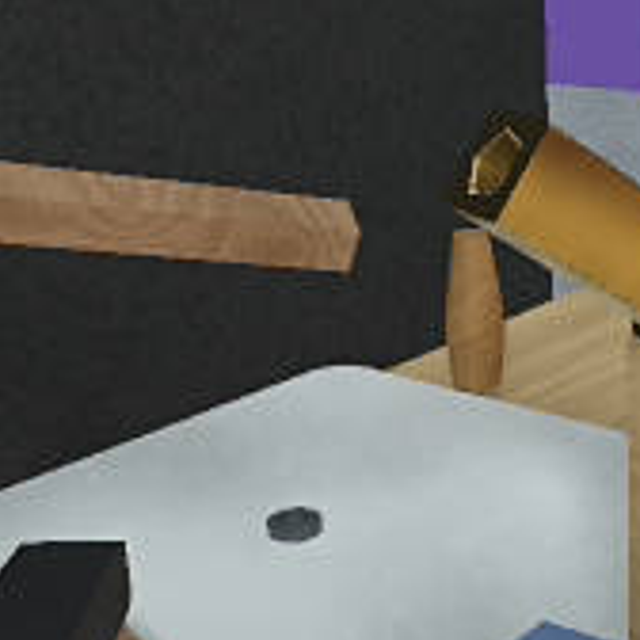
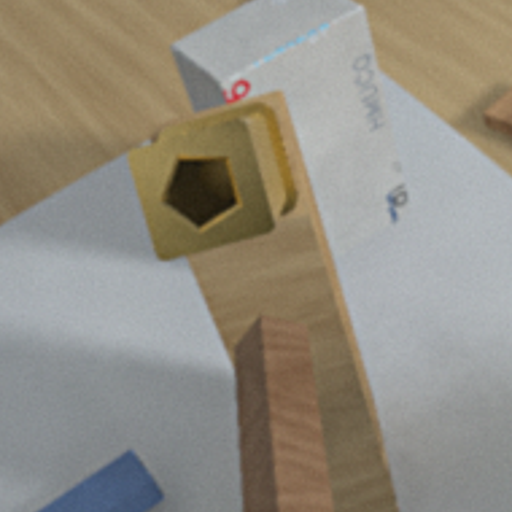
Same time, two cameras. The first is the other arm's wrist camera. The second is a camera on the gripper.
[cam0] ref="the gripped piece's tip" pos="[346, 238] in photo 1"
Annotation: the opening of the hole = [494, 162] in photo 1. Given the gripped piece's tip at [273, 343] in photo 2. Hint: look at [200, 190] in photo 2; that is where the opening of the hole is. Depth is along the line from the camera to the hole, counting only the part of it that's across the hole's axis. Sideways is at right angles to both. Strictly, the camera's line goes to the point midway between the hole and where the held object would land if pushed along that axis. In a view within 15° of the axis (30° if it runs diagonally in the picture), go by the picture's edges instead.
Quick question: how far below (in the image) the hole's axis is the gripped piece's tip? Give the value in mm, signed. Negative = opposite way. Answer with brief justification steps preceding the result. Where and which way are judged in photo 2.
Tip at [273, 343], hole at [200, 190]
Gap along the axis ≈ 17.9 mm
Pushed straight in, it lands at [279, 318]
Its miss has a component of 128.6 px toward the bottom of the picture
Scale that way ≈ 6.95 px/mm
Offset = 128.6 / 6.95 = 18.5 mm
So: 18.5
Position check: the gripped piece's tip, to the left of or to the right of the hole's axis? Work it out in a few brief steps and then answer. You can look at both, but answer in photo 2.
Tip at [273, 343], hole at [200, 190]
Gap along the axis ≈ 17.9 mm
Pushed straight in, it lands at [279, 318]
Its miss has a component of 76.3 px to the right
Scale that way ≈ 7.09 px/mm
Offset = 76.3 / 7.09 = 10.8 mm
So: right
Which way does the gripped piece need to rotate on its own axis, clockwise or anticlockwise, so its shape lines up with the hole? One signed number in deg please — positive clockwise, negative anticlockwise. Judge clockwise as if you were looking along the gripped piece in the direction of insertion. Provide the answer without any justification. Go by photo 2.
-15
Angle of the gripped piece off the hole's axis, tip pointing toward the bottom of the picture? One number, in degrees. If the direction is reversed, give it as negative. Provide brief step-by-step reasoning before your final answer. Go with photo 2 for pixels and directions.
Tip at [273, 343]
30 mm back along its center line: [289, 494]
If it were straight, that would be at [260, 403]
The difference has a component of 97.4 px toward the bottom of the picture
At about 8.95 px/mm, that's 97.4 / 8.95 = 10.9 mm
Its tail end leans asin(10.9 / 30) = 21° that way, so its tip points toward the top of the picture
So: -21
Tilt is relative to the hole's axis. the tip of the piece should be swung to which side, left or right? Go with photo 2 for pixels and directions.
right
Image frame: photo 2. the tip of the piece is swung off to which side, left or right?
left
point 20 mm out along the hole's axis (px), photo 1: [389, 94]
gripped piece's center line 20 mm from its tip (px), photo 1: [205, 224]
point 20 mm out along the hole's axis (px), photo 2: [184, 203]
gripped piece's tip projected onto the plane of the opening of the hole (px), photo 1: [444, 294]
